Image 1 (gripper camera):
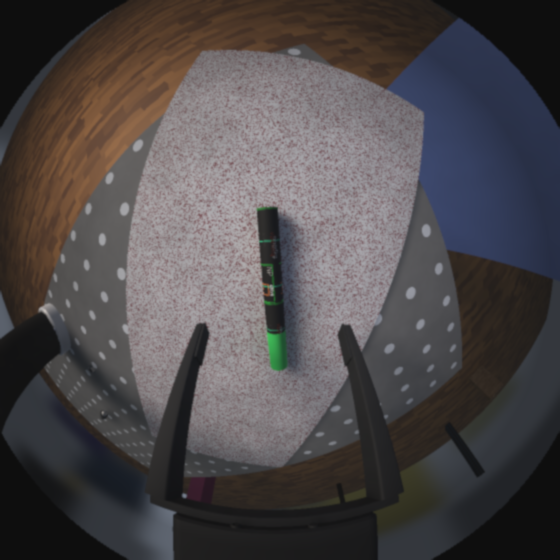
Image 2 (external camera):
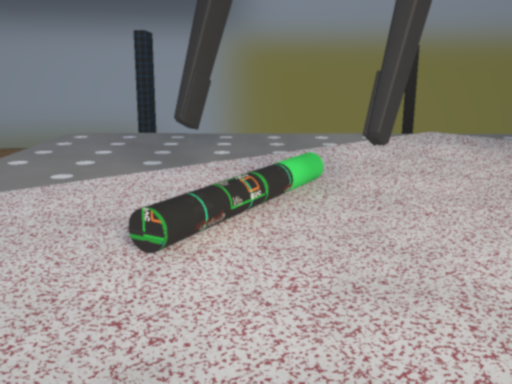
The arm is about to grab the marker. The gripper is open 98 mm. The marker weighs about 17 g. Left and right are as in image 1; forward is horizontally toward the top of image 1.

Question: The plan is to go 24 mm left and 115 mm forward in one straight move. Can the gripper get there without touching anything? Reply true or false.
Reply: true
